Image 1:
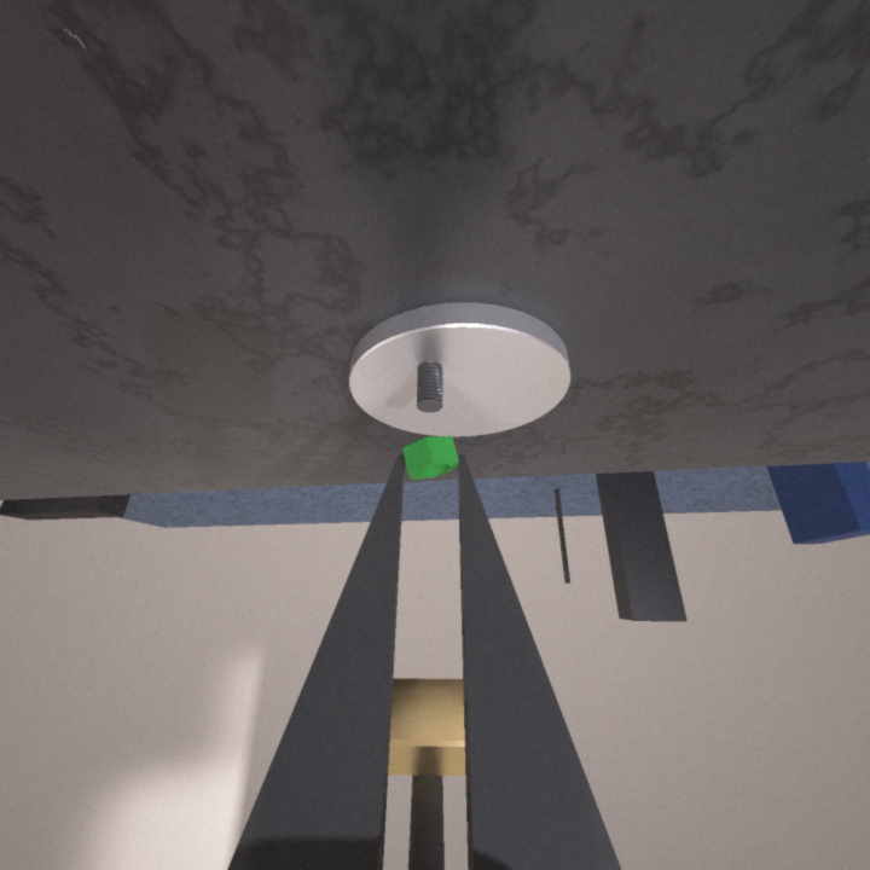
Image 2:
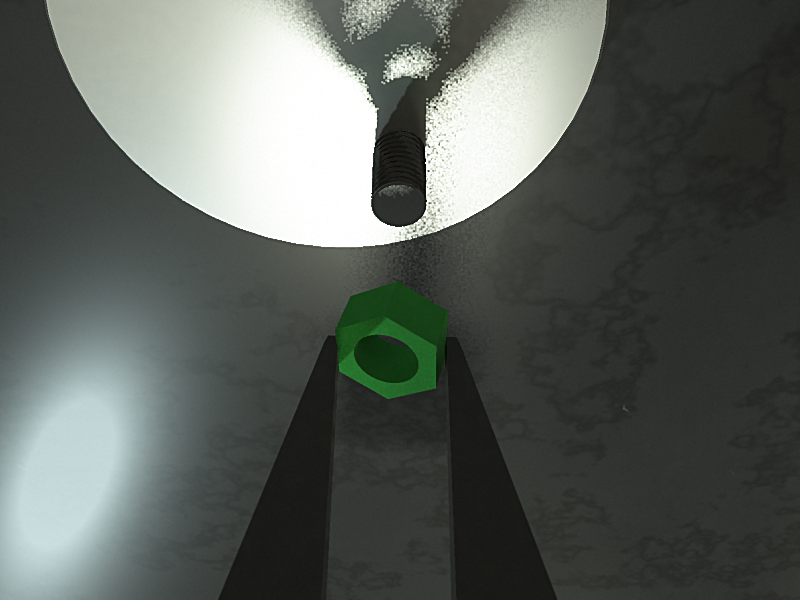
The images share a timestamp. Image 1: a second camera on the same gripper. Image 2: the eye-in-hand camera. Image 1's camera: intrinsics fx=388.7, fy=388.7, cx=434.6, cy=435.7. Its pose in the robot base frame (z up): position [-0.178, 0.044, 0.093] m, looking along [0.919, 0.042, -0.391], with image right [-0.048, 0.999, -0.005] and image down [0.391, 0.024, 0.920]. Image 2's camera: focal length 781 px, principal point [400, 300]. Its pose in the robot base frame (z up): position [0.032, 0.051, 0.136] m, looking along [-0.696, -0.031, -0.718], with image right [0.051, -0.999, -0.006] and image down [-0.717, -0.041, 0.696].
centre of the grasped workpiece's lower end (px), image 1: [427, 446]
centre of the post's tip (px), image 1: [429, 407]
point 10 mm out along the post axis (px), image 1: [429, 432]
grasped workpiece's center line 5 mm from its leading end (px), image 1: [431, 460]
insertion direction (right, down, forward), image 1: [0.01, -0.92, 0.39]
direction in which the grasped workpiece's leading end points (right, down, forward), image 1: [-0.24, -0.91, 0.34]
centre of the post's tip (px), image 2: [398, 206]
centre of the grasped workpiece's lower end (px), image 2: [399, 323]
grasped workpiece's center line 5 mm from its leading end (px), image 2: [391, 344]
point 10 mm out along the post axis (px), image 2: [398, 243]
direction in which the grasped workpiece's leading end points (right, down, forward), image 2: [0.25, -0.64, 0.72]
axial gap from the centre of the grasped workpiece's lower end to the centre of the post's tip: 19.1 mm
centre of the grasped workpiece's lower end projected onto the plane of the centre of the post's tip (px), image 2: [400, 247]
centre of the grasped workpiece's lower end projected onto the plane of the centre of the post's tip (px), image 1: [428, 394]
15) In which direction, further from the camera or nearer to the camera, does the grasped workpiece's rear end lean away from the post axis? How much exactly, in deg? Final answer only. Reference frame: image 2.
2.4° nearer
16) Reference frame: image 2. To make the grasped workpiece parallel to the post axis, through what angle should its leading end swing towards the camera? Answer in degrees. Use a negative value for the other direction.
+2.4
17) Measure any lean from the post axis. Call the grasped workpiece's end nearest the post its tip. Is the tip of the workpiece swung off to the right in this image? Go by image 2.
Yes.
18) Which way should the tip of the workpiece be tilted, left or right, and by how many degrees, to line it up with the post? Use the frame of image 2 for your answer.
Left, 14.2 degrees
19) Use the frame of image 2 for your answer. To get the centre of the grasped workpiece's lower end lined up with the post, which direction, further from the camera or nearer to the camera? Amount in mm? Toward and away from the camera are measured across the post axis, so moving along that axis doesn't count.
9.4 mm nearer
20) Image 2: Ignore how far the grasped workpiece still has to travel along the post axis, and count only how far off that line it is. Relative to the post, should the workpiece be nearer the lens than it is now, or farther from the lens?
Nearer
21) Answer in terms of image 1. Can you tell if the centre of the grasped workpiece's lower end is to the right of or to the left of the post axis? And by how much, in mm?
0.5 mm left
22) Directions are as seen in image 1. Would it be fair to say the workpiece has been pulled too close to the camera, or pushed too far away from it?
pulled
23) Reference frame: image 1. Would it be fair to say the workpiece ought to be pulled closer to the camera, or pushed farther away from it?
pushed
